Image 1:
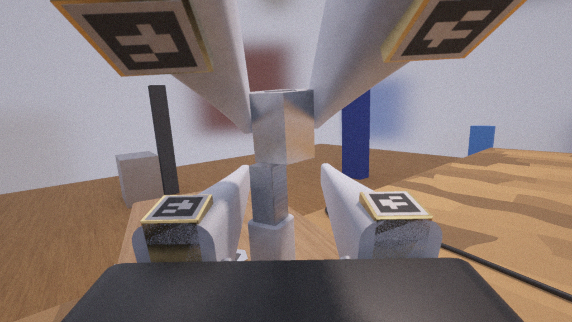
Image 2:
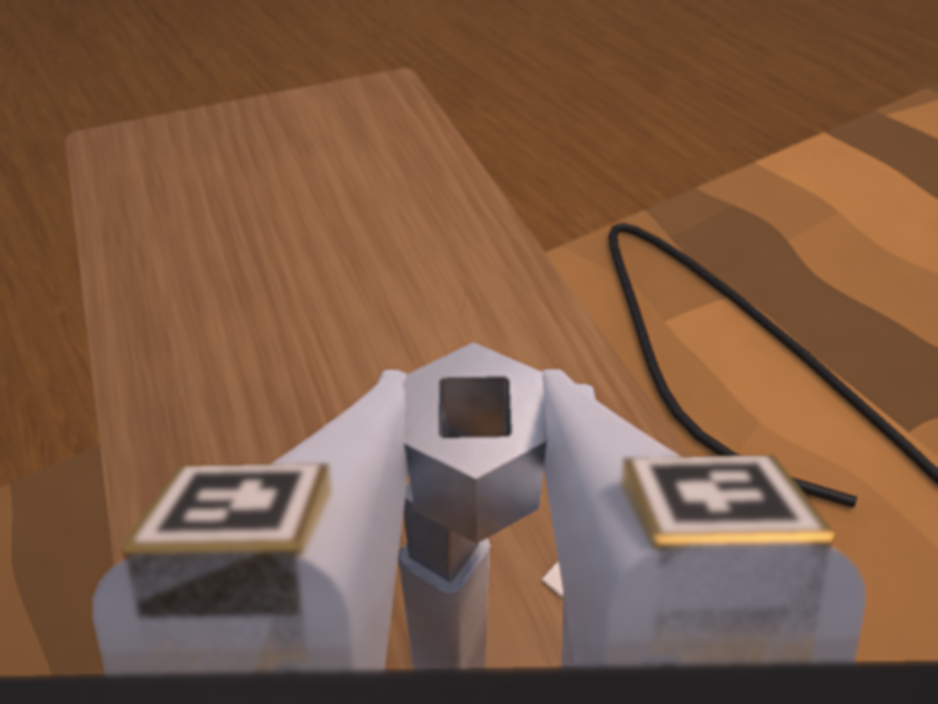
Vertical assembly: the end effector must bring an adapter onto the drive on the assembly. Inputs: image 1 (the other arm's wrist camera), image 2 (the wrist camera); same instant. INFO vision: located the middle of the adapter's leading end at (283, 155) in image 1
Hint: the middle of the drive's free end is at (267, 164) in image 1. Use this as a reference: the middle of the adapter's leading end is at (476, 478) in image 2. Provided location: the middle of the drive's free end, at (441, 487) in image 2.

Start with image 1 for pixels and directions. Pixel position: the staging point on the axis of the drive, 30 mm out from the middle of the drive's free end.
(263, 95)
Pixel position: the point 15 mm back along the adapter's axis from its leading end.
(281, 121)
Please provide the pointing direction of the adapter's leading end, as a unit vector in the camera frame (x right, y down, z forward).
[0.05, 0.95, 0.31]
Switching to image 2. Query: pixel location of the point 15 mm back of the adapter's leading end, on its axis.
(475, 442)
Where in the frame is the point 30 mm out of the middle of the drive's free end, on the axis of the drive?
(436, 396)
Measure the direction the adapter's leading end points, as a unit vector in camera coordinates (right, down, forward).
[0.01, 0.58, 0.81]
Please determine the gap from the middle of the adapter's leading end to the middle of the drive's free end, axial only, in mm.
3.6
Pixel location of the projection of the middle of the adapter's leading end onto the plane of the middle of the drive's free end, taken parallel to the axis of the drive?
(475, 488)
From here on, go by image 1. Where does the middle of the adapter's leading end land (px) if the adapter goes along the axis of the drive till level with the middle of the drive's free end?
(284, 163)
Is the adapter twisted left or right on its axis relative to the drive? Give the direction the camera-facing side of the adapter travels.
Right
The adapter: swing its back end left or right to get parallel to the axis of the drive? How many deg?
0.6° right
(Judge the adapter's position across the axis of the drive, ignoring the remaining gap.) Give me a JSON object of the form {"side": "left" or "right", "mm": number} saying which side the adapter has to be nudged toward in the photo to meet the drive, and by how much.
{"side": "left", "mm": 7.4}
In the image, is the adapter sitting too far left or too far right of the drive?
Right
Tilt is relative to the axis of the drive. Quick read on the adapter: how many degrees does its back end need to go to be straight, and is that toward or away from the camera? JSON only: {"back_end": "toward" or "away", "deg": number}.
{"back_end": "away", "deg": 6.7}
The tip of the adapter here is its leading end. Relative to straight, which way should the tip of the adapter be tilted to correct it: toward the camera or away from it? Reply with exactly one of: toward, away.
toward
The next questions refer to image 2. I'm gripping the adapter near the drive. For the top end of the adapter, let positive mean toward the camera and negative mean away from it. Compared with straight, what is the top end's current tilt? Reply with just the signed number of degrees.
6.6
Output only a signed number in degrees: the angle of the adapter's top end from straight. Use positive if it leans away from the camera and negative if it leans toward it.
-6.6
